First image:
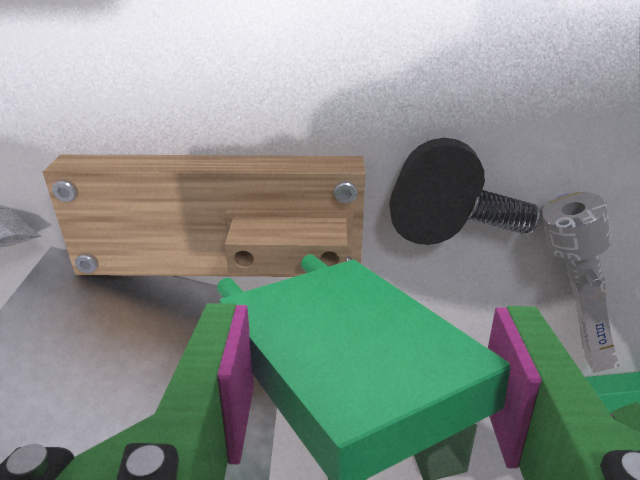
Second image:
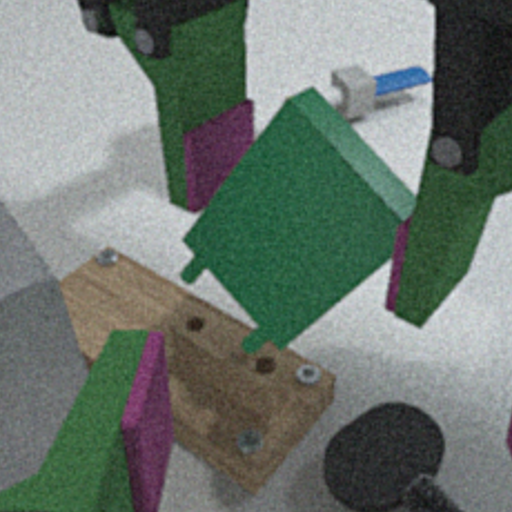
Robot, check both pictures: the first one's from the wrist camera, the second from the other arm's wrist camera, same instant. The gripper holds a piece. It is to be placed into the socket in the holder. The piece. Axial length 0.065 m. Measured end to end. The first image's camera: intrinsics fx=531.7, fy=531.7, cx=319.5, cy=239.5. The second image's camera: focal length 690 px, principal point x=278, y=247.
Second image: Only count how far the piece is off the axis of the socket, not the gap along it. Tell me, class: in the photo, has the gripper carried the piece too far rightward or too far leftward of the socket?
It has carried it too far leftward.

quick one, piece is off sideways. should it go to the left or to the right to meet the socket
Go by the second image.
to the right

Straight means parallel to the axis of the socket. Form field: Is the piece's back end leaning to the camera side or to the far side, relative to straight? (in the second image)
The back end leans 16.4° to the camera side.

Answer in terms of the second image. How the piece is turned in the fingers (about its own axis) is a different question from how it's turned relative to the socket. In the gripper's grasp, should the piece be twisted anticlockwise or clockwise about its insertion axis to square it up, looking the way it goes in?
Clockwise

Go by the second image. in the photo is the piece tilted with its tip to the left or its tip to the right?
left

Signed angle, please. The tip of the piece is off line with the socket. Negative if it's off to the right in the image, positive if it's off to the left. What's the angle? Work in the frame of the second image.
28.2°

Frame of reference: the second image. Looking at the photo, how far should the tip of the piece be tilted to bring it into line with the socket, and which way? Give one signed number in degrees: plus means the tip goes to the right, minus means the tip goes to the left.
28.2°

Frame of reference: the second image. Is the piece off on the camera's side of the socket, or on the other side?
the other side

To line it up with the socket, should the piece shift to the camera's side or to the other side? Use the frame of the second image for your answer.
the camera's side

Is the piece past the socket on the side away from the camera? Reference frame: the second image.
Yes
